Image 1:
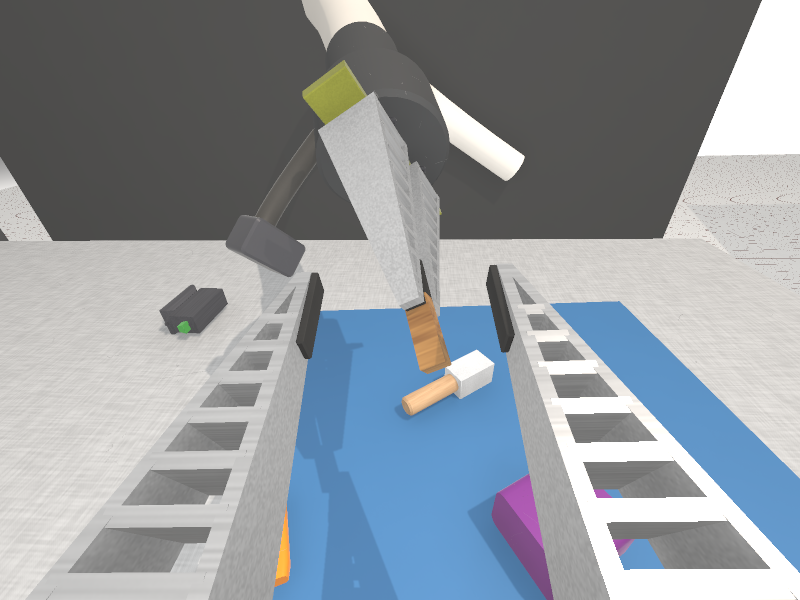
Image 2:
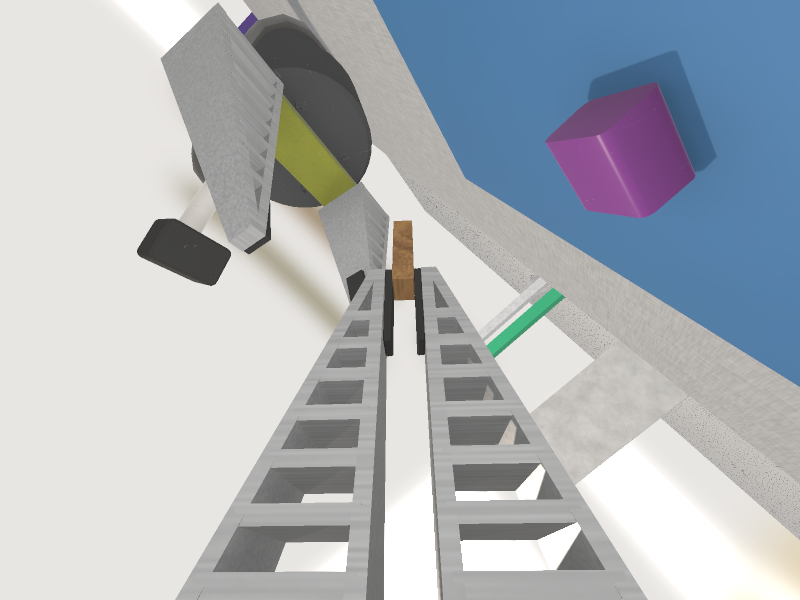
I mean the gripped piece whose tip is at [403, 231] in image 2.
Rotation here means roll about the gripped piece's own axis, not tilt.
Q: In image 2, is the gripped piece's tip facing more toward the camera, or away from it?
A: away

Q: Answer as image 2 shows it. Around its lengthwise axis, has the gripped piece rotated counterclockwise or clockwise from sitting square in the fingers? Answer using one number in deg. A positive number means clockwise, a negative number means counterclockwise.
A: 0
